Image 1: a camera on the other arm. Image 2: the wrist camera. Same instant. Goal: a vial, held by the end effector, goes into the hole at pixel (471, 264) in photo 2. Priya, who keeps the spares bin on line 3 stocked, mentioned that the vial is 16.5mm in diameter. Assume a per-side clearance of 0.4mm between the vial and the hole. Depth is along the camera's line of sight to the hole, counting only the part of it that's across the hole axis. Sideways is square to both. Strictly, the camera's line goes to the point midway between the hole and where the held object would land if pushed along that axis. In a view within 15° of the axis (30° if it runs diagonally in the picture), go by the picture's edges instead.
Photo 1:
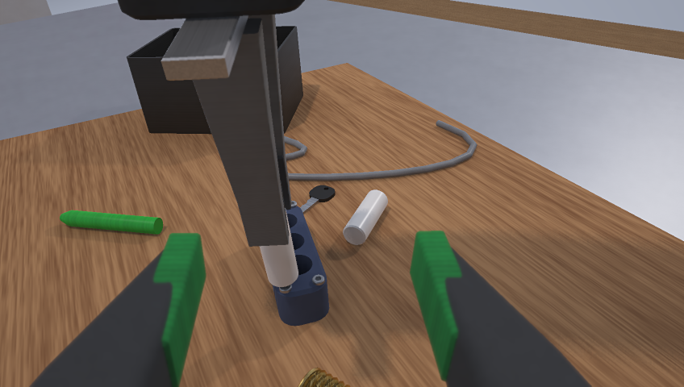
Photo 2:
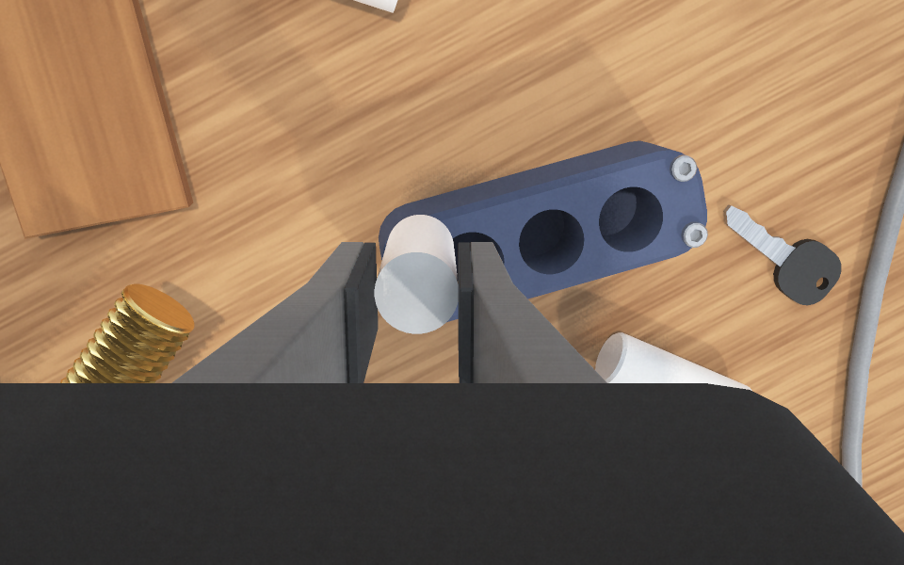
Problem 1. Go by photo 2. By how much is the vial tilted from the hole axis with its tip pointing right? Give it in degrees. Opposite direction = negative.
+4.6
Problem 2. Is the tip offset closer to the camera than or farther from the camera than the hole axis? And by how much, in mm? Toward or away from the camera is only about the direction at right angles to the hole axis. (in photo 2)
11.5 mm closer
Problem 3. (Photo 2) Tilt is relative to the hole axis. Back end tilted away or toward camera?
toward
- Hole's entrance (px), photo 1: (297, 264)
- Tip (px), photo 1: (283, 276)
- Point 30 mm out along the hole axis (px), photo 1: (291, 222)
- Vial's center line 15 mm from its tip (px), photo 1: (279, 257)
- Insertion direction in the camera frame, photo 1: [0.05, 0.83, 0.55]
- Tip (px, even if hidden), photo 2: (420, 246)
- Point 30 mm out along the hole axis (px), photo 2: (491, 298)
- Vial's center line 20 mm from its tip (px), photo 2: (419, 264)
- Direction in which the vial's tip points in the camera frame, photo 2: [-0.02, -0.24, 0.97]
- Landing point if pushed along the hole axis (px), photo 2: (419, 242)
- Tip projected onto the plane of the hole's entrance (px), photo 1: (284, 282)
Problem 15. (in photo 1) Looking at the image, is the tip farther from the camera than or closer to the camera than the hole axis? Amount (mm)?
12.4 mm closer
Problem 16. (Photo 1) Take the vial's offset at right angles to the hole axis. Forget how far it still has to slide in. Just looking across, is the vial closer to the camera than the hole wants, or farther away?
closer
